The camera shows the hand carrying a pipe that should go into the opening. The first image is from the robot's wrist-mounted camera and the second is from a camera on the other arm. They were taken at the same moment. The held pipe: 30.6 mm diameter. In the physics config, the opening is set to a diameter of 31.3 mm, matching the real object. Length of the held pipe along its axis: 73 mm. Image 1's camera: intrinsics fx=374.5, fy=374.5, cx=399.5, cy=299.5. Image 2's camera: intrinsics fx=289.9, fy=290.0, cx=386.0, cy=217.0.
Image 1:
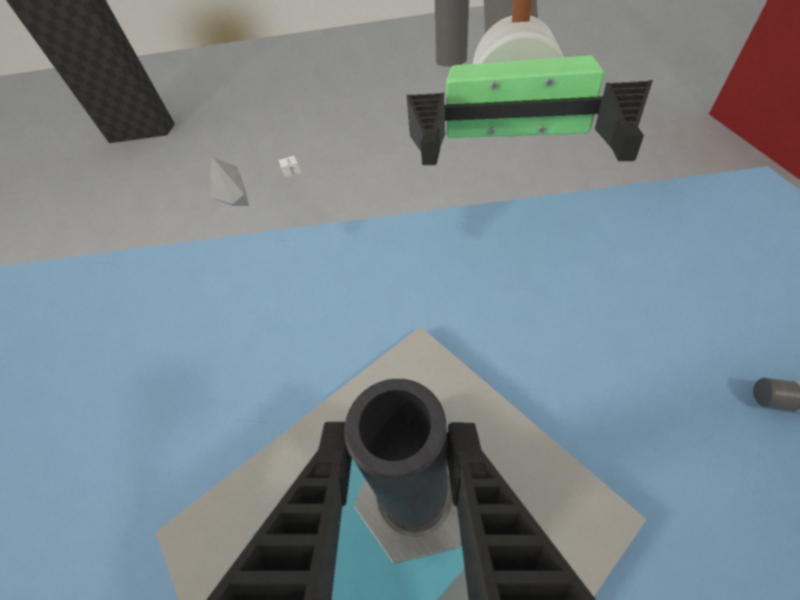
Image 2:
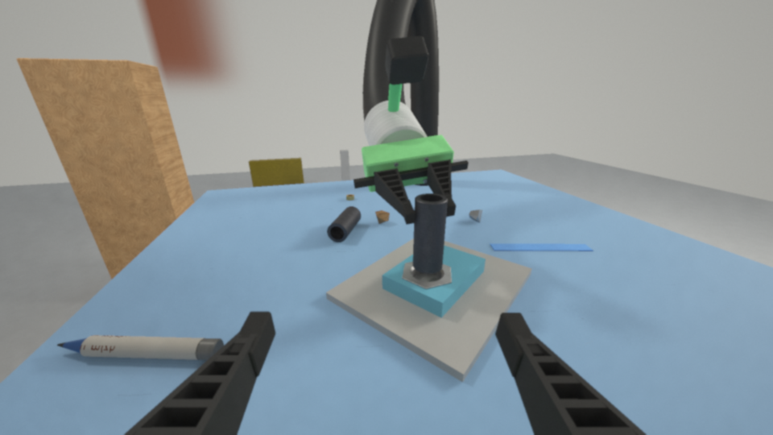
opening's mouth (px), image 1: [414, 492]
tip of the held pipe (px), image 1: [413, 487]
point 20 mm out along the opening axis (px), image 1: [410, 480]
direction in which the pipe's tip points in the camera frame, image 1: [0.10, 0.64, 0.76]
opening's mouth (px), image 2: [427, 271]
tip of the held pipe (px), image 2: [427, 265]
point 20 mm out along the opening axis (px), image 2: [428, 255]
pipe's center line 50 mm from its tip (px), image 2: [429, 220]
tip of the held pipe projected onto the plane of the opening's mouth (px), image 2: [427, 271]
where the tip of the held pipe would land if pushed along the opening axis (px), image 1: [414, 491]

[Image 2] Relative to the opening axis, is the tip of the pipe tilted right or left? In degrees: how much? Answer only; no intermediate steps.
0.0°
